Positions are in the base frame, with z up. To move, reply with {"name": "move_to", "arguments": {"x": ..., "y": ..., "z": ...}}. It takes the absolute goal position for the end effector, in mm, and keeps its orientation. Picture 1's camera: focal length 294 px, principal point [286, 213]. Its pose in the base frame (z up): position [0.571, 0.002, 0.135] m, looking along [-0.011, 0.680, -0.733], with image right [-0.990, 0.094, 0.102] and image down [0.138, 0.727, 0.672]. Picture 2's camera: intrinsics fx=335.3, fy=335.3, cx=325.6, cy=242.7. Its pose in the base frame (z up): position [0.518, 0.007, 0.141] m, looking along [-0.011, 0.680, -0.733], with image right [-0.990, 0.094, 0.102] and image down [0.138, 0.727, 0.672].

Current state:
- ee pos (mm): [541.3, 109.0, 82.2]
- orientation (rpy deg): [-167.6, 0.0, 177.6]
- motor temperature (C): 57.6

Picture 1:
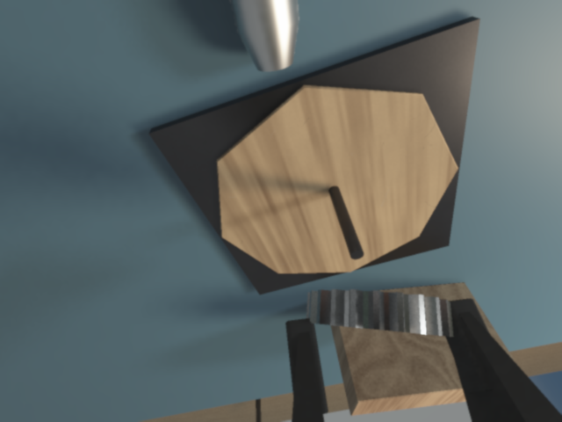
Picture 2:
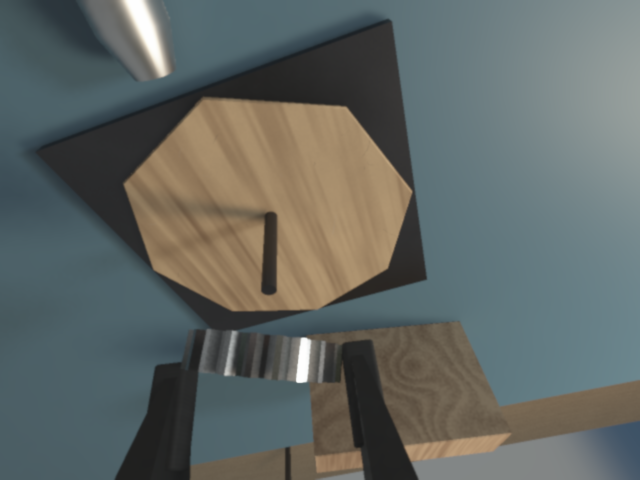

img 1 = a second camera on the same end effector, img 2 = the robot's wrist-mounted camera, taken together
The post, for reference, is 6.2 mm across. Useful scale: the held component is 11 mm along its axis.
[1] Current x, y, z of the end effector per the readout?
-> [541.3, 109.0, 82.2]
